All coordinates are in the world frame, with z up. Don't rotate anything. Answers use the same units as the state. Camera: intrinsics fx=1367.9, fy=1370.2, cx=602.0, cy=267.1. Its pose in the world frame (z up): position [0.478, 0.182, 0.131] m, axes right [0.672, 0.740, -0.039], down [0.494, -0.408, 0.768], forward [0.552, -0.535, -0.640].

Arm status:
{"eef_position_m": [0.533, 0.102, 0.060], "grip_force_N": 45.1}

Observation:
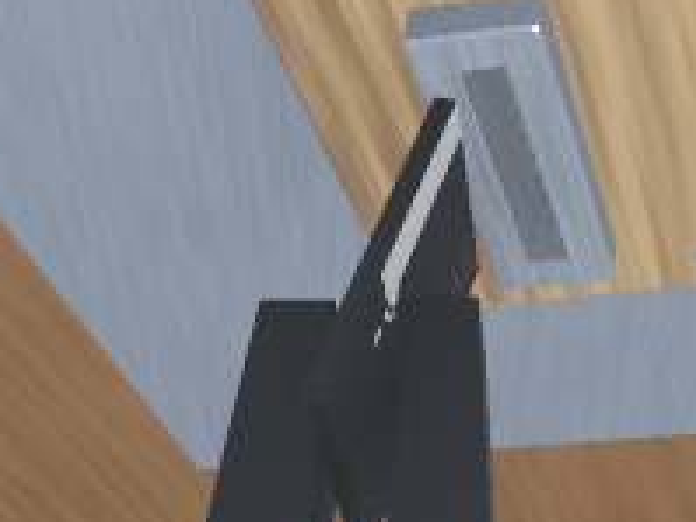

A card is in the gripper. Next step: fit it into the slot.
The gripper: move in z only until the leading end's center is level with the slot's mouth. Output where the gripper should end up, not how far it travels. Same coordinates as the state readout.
[0.533, 0.102, 0.059]

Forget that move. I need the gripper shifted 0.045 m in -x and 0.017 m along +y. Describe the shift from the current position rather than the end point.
[-0.045, 0.017, 0.000]
